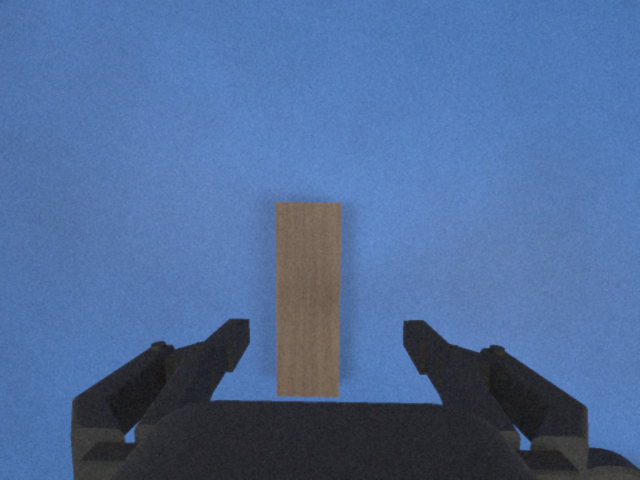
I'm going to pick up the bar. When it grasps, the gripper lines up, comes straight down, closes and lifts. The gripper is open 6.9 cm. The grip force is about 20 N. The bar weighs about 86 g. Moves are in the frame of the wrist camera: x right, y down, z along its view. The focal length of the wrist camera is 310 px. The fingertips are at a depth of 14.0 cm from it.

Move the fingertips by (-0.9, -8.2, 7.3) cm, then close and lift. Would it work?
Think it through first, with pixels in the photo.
Open fingertips: (261, 181) and (361, 181)
Their height above the table: 1.2 cm
Way in: clear.
Between the pads: nothing. They close 0.9 cm to the side of it.
Answer: No

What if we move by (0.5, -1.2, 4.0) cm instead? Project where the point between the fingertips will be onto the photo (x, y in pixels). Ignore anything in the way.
(333, 290)

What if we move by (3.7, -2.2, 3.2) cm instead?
(392, 274)

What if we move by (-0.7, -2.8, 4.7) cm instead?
(313, 262)

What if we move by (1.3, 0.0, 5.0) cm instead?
(346, 307)
